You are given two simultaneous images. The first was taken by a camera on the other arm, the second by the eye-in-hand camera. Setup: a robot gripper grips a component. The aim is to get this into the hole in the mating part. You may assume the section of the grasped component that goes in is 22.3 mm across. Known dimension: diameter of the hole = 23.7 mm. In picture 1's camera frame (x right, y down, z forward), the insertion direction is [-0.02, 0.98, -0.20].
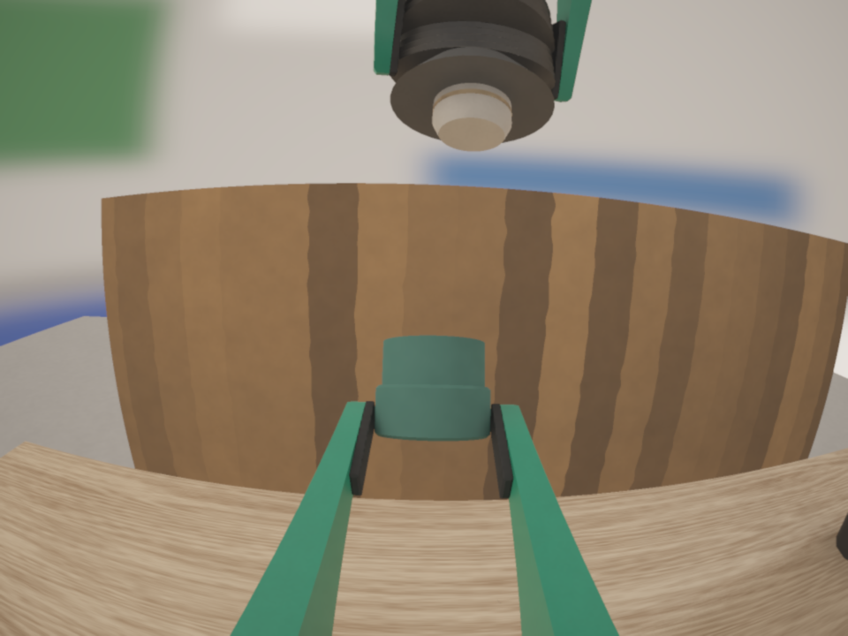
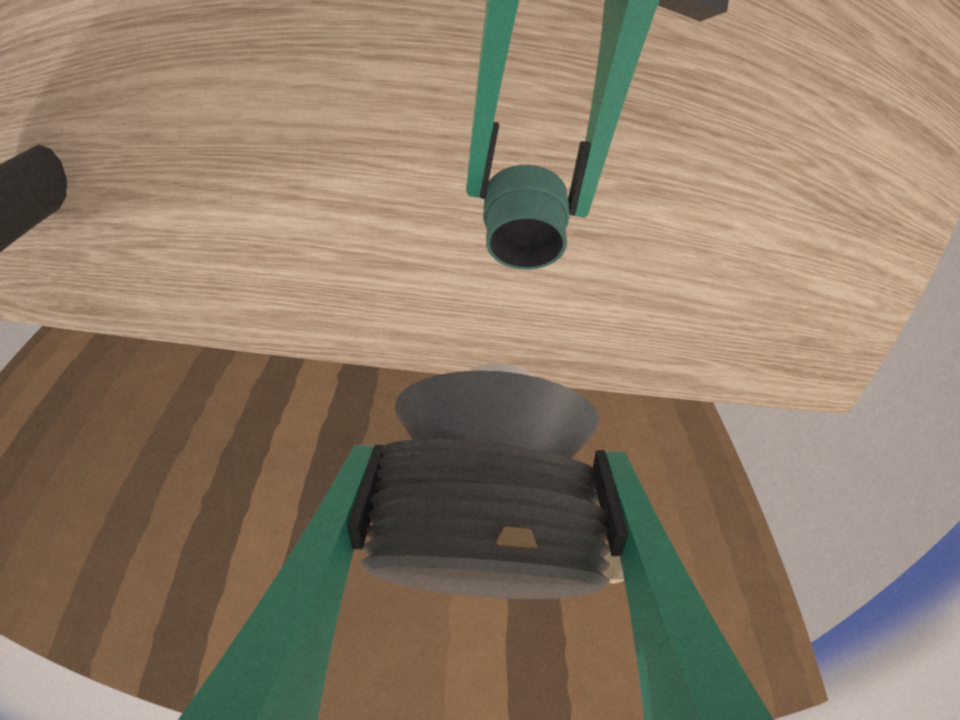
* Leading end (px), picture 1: [471, 135]
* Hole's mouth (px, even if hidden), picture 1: [434, 343]
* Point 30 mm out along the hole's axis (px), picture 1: [436, 234]
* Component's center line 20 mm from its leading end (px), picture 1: [472, 80]
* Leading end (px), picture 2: [499, 383]
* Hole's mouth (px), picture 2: [526, 244]
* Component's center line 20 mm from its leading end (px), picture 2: [493, 461]
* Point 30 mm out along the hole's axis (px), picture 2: [526, 321]
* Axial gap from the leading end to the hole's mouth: 56.2 mm
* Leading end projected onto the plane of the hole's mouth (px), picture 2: [505, 216]
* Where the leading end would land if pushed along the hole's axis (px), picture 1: [474, 337]

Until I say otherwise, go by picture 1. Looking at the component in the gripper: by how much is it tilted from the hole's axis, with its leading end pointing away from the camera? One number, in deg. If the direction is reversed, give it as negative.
+4

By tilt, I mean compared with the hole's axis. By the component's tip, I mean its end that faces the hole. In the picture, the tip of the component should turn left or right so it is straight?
right

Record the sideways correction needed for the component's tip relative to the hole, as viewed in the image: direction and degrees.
Right, 3°

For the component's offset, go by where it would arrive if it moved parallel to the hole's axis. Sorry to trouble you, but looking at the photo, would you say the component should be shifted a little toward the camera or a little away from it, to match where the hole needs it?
away

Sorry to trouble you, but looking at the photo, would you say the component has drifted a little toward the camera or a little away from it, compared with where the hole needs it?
toward

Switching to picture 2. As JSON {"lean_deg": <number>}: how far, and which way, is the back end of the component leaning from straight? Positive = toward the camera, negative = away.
{"lean_deg": 4}

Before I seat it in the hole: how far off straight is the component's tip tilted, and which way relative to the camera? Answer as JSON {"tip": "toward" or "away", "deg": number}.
{"tip": "away", "deg": 4}
